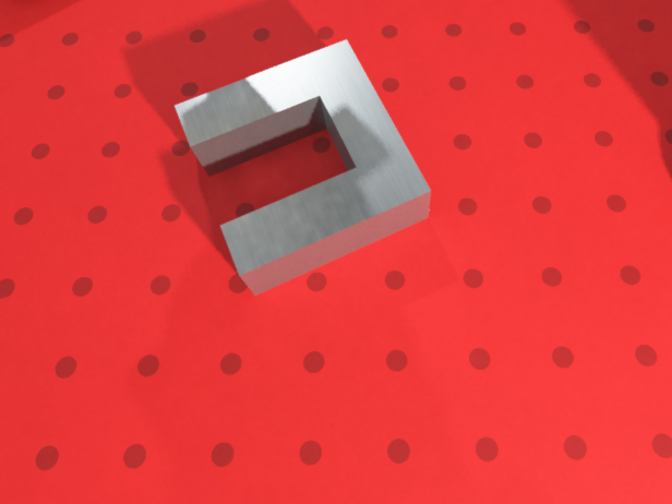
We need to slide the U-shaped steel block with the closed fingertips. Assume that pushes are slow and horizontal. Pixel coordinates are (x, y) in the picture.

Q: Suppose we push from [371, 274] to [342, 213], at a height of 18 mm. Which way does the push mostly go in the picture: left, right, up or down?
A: up

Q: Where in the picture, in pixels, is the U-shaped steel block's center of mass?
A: [314, 157]

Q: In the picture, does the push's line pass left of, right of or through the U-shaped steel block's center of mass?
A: Through it

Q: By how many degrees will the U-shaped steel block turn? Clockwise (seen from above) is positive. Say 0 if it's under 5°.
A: 0
